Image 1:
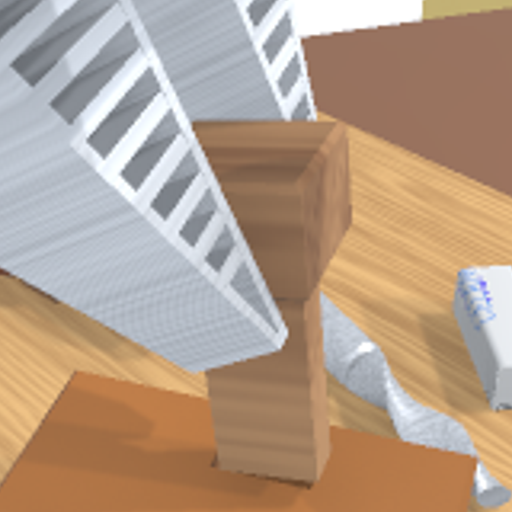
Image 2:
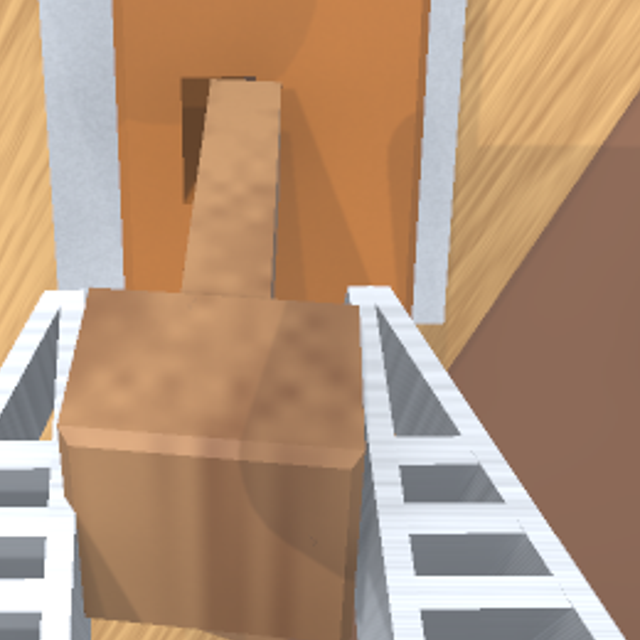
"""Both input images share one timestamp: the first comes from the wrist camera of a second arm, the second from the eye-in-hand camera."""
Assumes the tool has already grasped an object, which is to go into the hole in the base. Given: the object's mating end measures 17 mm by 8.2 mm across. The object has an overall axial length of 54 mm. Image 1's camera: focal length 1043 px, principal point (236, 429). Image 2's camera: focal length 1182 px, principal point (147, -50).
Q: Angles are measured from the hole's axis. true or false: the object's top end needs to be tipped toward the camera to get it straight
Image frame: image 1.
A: true
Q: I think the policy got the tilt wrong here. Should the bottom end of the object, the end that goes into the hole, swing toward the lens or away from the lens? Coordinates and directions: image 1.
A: away
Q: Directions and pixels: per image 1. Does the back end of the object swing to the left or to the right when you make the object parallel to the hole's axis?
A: right
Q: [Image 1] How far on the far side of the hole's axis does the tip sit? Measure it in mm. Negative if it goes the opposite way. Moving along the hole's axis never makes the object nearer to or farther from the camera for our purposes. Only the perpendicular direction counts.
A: -4
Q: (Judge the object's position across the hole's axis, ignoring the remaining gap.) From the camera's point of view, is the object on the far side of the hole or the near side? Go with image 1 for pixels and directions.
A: The near side
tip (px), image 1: (275, 460)
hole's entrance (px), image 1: (267, 459)
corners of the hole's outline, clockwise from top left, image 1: (227, 430), (324, 452), (310, 489), (210, 466)
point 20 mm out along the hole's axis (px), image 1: (268, 372)
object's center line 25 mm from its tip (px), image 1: (261, 332)
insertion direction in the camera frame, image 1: [0.02, 0.71, 0.71]
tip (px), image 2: (245, 138)
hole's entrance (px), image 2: (219, 141)
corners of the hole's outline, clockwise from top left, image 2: (181, 77), (256, 76), (255, 202), (183, 204)
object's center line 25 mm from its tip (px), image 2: (232, 288)
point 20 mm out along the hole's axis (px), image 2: (226, 233)
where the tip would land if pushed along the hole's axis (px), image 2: (244, 124)
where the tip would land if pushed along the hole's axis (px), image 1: (275, 474)
